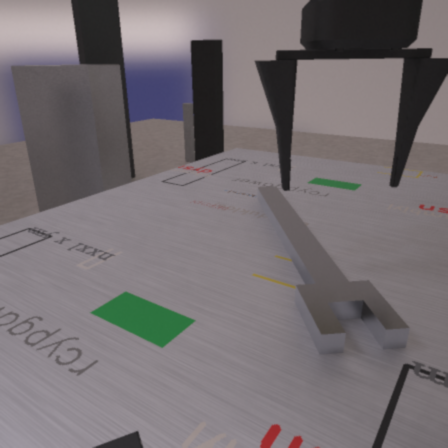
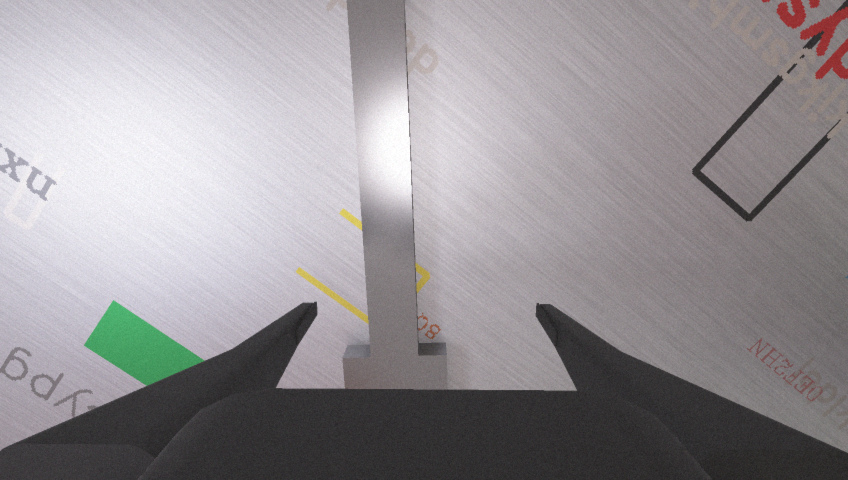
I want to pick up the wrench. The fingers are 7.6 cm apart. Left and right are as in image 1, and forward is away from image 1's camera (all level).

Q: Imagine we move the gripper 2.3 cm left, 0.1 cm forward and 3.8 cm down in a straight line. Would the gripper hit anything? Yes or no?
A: No
